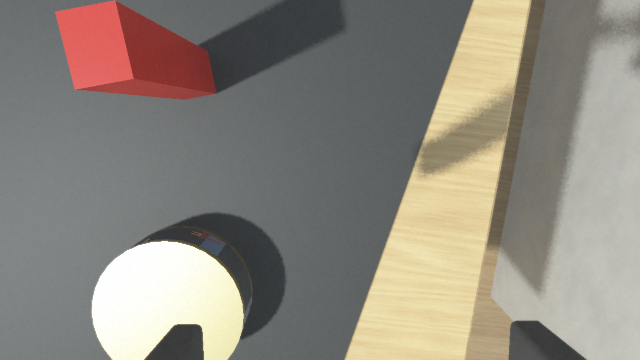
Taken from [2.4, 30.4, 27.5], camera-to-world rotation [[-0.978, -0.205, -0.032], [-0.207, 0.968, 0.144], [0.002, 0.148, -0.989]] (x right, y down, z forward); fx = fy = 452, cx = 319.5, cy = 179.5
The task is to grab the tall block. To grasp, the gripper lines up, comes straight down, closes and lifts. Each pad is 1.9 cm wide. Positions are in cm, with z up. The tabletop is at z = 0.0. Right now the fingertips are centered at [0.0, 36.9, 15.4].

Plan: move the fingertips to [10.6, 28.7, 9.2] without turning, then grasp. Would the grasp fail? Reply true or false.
false

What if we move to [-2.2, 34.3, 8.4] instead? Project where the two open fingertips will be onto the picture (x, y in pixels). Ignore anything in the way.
[304, 226] and [507, 224]

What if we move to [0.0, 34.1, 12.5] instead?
[238, 236] and [495, 233]
